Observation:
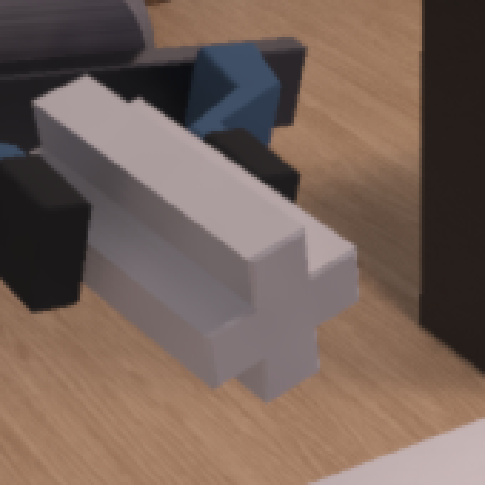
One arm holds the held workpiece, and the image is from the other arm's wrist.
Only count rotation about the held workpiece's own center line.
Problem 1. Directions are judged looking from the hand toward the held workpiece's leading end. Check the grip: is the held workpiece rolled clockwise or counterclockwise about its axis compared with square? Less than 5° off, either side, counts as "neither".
clockwise
